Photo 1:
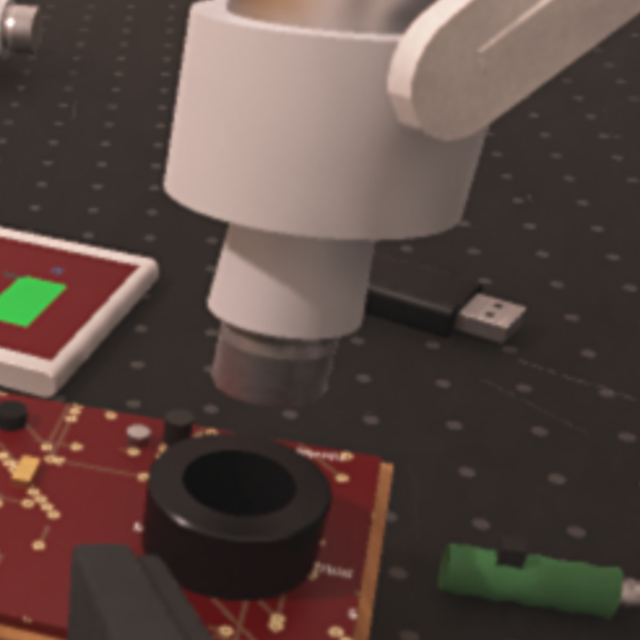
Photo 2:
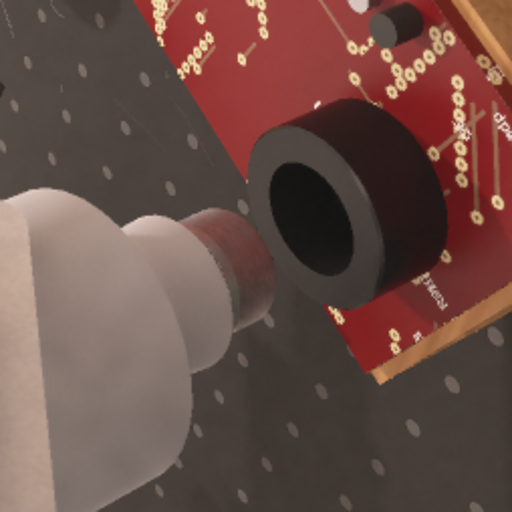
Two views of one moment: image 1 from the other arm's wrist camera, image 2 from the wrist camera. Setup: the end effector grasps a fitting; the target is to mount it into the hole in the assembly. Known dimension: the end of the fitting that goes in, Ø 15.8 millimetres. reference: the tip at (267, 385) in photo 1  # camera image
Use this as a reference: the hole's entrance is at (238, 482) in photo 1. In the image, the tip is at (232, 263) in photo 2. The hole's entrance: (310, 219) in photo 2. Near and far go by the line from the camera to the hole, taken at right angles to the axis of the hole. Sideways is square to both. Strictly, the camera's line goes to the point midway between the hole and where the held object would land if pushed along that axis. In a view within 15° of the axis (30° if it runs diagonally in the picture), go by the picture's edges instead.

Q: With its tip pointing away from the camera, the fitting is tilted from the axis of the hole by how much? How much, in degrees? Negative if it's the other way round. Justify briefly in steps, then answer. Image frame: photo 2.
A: Tip at (232, 263)
30 mm back along its center line: (60, 345)
If it were straight, that would be at (44, 354)
The difference has a component of 16.0 px toward the camera
At about 3.3 px/mm, that's 16.0 / 3.3 = 4.8 mm
Its rear end leans asin(4.8 / 30) = 9° that way, so its tip points away from the camera
=> 9
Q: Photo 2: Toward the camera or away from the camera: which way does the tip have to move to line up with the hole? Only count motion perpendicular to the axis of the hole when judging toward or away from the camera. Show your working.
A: Photo 2: tip at (232, 263), hole at (310, 219)
Photo 1: tip at (267, 385), hole at (238, 482)
Let g be the gap along the axis, d the offset away from photo 2's camera, and s the offset downward in photo 2
s ≈ 0.9 mm
In photo 2 it looks 11.6 mm out along the axis: 0.82 g + 0.57 d = 11.6
In photo 1 it looks 14.2 mm out along the axis: 0.81 g - 0.57 d - 0.13 s = 14.2
Solving: g = 15.9 mm, d = -2.5 mm
=> away
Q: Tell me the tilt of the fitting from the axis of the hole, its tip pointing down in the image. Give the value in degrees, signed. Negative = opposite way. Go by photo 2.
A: 0
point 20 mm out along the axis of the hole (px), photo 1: (259, 367)
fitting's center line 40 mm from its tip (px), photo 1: (332, 87)
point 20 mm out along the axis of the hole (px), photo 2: (196, 273)
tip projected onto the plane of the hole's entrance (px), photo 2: (323, 220)
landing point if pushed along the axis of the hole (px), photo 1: (250, 474)
